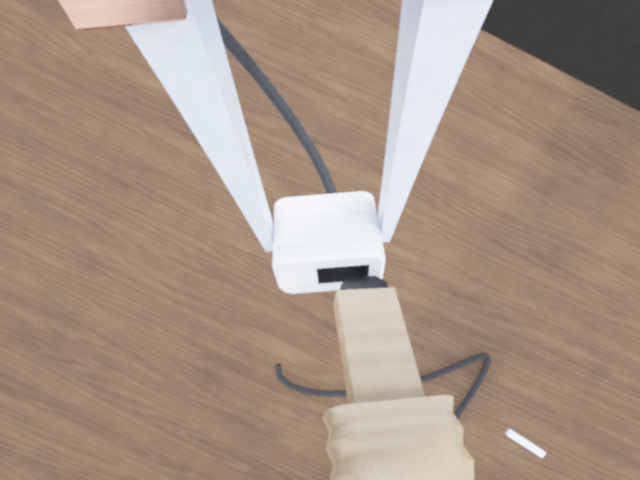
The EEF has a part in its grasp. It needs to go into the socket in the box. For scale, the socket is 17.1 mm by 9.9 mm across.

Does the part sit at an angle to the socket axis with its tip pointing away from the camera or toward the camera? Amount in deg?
Away, 2°
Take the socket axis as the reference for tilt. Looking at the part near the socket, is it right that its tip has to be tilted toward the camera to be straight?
Yes
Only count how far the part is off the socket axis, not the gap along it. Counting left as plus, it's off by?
-5.3 mm
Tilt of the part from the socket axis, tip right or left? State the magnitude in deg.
Left, 4°
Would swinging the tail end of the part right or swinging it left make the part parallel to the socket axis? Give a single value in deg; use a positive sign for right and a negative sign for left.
-4
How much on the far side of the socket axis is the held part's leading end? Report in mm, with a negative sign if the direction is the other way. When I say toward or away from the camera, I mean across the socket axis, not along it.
1.7
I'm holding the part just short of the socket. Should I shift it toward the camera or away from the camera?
I should shift it toward the camera.
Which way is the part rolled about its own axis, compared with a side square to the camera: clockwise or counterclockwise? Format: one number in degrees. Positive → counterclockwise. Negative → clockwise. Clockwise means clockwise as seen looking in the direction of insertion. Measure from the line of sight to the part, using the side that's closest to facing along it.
-17
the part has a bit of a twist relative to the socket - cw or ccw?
cw
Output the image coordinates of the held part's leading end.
(360, 280)
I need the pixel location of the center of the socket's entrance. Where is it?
(343, 274)
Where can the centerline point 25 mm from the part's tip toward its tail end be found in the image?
(375, 353)
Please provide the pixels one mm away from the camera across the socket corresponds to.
1.5
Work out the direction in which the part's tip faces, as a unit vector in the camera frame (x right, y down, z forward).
[-0.11, -0.78, 0.62]
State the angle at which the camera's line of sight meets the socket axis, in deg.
59°
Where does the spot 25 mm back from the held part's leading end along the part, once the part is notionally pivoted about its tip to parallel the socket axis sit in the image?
(370, 355)
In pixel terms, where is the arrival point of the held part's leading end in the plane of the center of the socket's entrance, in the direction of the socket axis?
(359, 275)
